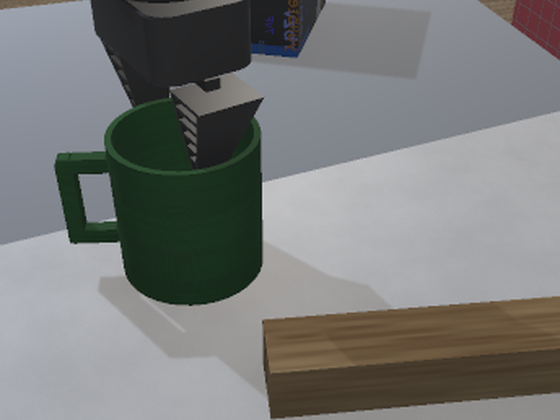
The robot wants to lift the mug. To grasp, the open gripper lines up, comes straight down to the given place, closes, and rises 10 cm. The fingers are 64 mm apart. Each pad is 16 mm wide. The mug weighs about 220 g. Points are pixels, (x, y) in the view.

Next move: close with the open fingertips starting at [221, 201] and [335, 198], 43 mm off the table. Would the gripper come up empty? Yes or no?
No
